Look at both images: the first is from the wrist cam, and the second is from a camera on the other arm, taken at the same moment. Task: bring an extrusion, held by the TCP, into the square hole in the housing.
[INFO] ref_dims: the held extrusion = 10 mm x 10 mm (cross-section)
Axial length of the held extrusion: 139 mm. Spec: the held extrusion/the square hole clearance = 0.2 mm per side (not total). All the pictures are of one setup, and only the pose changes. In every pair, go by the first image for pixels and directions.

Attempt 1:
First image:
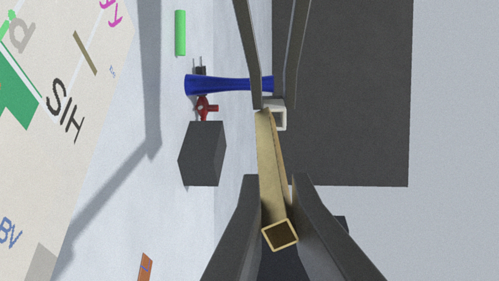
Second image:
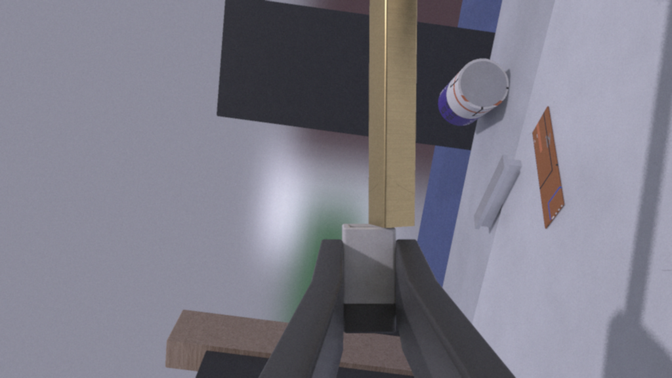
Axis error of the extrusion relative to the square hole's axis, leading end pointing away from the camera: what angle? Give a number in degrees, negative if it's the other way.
3
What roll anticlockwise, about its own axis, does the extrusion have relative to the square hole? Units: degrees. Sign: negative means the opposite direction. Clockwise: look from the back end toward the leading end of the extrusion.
25

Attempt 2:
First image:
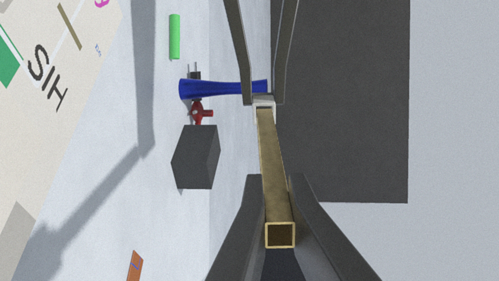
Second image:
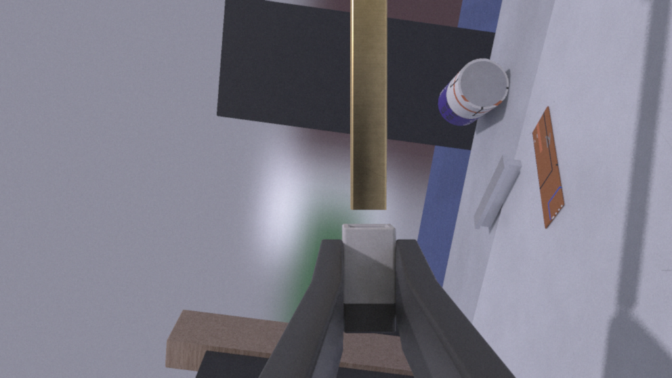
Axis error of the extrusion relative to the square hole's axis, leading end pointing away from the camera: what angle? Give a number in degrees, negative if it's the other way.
0
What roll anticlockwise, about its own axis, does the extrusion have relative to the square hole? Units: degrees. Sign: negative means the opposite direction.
0

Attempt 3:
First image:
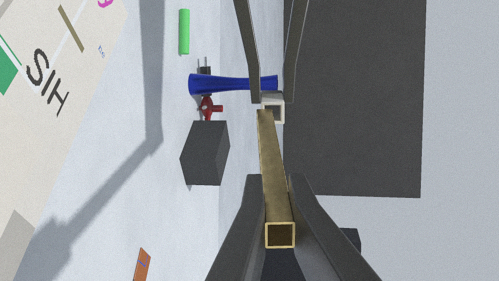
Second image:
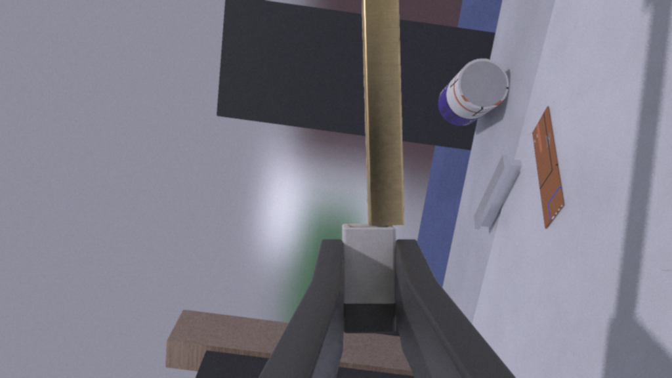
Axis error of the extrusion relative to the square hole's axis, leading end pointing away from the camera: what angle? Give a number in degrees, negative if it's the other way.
1
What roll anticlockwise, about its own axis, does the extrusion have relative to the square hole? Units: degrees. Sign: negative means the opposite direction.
0

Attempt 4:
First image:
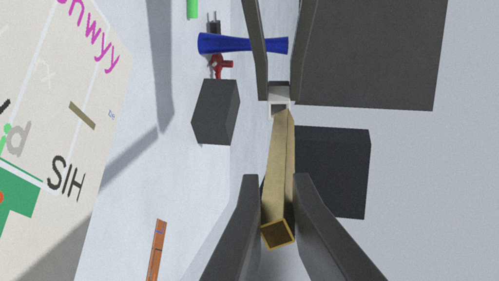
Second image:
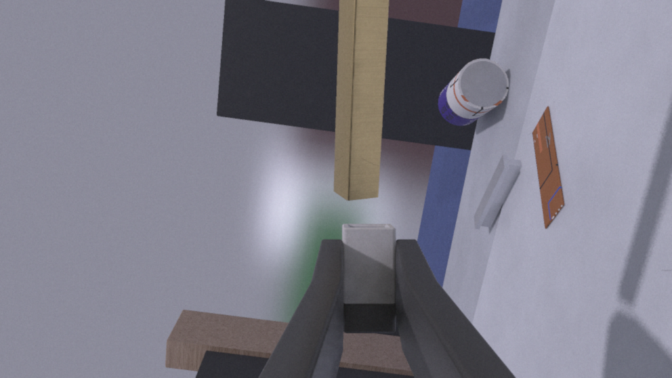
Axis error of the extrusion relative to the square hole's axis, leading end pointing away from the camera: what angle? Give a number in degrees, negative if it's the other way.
16
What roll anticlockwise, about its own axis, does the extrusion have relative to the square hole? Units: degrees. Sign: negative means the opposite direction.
25

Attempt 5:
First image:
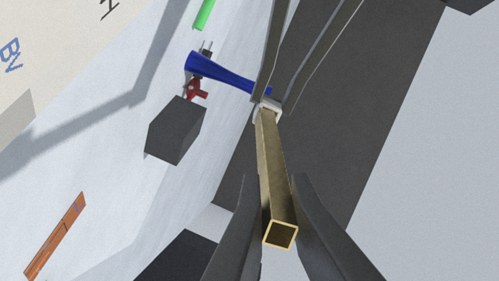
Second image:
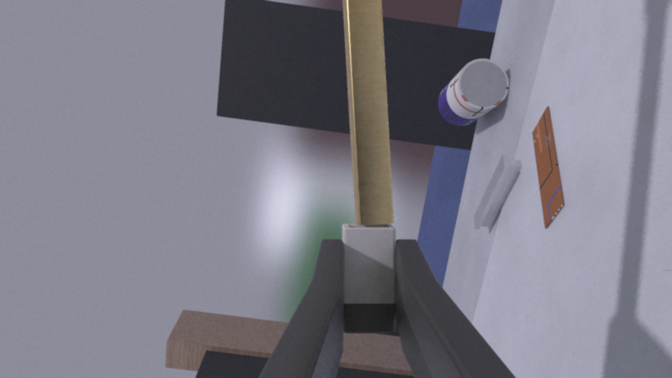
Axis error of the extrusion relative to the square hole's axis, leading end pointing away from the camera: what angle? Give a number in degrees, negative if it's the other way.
-1
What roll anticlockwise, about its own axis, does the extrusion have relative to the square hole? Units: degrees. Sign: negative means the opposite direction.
5

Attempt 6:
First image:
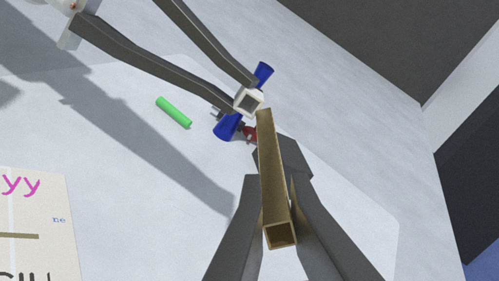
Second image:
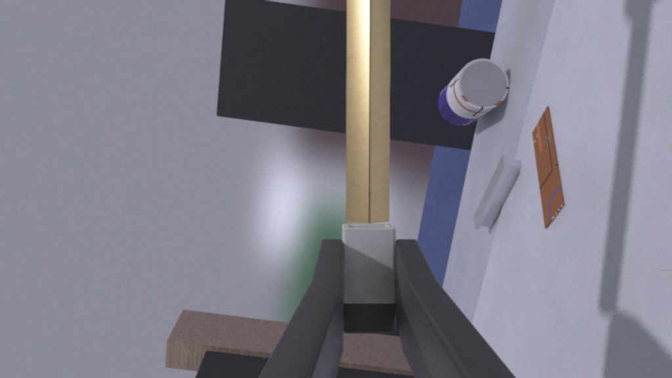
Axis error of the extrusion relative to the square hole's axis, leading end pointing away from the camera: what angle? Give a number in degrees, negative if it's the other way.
0
